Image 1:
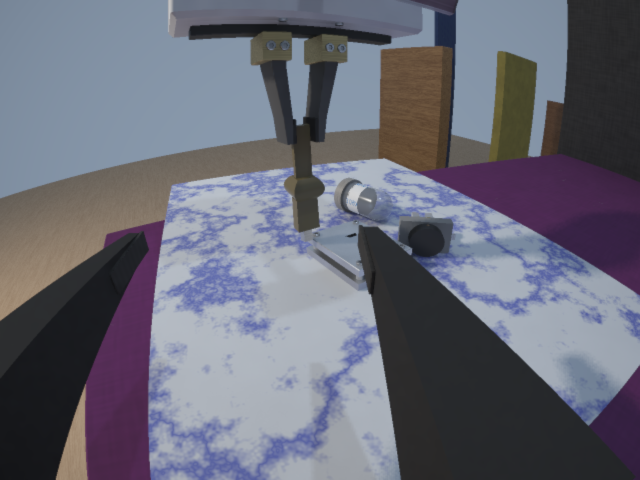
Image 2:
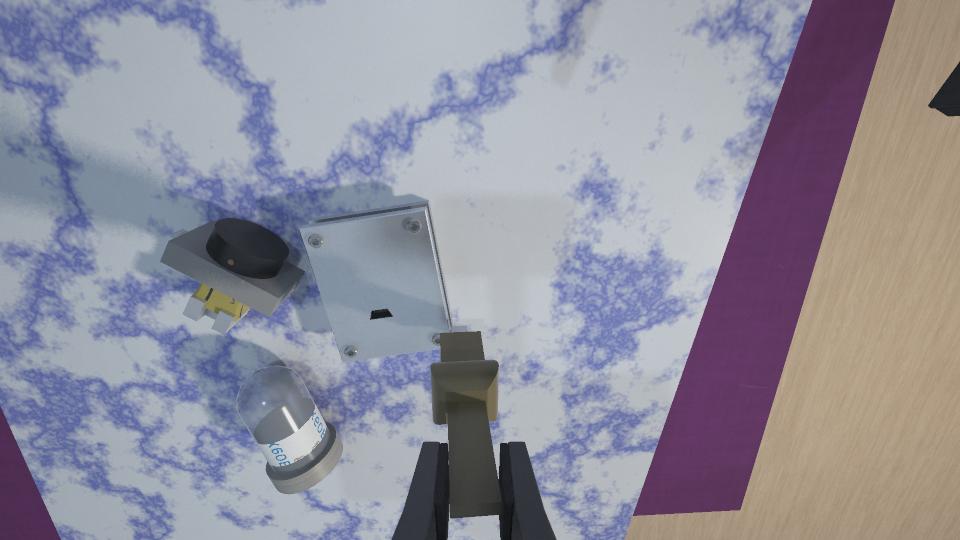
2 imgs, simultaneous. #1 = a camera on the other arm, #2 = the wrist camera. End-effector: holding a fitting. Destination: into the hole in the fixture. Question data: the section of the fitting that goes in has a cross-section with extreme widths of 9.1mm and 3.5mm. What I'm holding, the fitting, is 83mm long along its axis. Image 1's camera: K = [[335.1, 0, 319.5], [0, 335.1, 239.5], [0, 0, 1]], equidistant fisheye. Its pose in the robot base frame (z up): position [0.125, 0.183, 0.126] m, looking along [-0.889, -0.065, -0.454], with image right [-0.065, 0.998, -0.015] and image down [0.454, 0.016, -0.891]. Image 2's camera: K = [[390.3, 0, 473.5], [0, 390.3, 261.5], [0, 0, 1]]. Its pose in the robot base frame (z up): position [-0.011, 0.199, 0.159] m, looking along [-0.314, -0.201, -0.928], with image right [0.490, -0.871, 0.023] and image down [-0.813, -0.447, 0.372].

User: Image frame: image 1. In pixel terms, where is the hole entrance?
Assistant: [352, 235]
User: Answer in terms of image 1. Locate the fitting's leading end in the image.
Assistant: [307, 240]
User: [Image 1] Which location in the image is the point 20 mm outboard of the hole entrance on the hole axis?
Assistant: [352, 210]
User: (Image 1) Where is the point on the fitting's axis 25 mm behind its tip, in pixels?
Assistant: [305, 208]
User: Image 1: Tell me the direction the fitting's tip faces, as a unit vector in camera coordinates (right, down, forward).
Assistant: [0.04, 0.85, 0.52]
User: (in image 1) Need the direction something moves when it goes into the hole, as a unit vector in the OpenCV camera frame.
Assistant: [0.02, 0.89, 0.45]
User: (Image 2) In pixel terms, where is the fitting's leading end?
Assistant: [459, 329]
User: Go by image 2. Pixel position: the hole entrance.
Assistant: [380, 313]
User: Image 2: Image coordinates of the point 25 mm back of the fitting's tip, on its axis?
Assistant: [462, 362]
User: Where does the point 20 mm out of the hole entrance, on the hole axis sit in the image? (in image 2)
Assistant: [369, 340]
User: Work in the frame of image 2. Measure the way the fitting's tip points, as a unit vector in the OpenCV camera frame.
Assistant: [-0.08, -0.32, 0.94]
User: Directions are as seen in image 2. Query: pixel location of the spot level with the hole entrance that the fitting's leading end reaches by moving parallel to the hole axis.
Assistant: [459, 328]
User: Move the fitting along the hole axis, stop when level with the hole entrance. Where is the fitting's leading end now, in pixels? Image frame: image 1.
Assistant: [307, 240]
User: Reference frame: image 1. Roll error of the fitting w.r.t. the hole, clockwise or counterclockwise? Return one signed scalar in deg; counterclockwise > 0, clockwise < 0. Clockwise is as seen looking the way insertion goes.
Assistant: -8
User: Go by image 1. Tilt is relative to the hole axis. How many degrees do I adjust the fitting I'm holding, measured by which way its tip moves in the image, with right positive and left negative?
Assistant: -2°
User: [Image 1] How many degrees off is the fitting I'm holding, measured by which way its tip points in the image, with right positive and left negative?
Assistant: 2°
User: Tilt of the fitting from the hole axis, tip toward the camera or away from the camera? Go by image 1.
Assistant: away
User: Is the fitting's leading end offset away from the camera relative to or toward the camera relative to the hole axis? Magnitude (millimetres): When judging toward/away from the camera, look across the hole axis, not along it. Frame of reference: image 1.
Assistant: toward, 8 mm
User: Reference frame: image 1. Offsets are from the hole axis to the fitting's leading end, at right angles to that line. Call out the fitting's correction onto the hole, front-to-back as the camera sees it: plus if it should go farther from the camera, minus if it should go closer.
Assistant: +8 mm
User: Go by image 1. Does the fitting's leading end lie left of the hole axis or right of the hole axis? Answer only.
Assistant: left
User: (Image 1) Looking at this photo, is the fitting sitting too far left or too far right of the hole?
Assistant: It's sitting too far left.
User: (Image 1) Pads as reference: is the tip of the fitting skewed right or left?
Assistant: right
